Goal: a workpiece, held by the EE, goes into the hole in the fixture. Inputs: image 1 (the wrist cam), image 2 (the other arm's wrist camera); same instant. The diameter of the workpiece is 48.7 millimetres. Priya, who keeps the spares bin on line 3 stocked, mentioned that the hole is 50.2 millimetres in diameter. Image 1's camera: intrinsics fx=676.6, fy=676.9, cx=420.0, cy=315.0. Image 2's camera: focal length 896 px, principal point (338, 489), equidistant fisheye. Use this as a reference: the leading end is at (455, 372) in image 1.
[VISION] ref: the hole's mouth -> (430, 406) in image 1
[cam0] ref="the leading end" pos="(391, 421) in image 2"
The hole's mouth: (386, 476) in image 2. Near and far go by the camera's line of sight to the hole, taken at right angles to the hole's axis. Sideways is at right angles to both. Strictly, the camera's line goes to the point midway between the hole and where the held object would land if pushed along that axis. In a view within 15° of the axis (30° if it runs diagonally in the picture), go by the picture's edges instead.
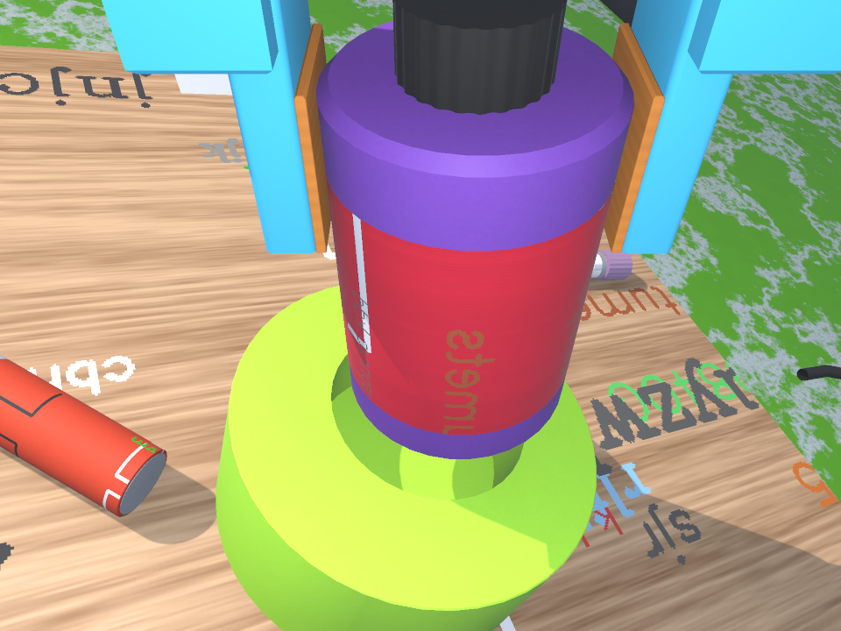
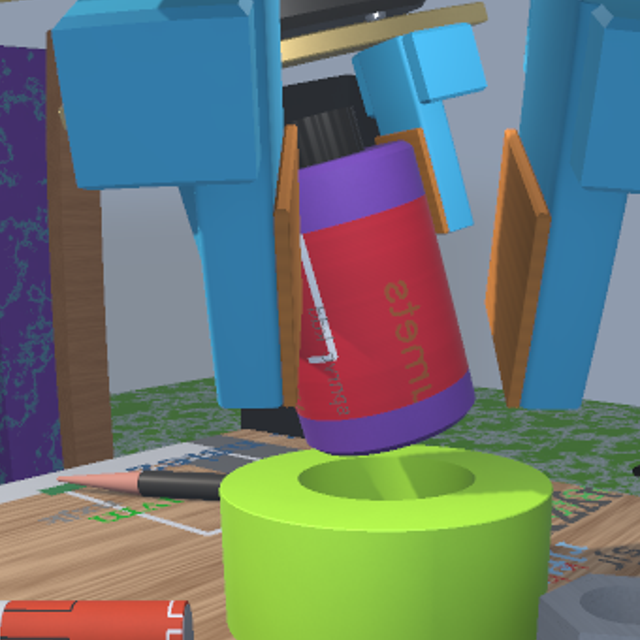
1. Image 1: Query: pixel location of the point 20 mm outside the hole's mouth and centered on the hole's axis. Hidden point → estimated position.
(456, 357)
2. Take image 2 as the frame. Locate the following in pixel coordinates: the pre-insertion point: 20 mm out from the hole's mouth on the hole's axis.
(386, 406)
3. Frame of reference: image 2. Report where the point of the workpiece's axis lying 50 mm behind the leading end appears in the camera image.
(343, 248)
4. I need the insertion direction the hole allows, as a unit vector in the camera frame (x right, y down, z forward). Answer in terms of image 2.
[0.02, 0.97, 0.26]
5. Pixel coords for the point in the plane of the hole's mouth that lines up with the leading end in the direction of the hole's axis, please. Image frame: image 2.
(391, 476)
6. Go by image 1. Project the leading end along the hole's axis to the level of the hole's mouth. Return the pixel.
(435, 410)
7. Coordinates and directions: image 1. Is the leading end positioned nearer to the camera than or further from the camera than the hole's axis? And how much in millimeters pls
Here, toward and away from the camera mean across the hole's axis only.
Nearer, 0.3 mm
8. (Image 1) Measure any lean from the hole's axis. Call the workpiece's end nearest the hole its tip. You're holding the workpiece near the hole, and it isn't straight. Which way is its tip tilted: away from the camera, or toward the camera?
away
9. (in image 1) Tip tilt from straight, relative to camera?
7° away from the camera.
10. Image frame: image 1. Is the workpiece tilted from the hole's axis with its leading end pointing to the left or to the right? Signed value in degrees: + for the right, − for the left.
15
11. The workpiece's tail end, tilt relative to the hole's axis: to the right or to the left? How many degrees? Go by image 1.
Left, 15°
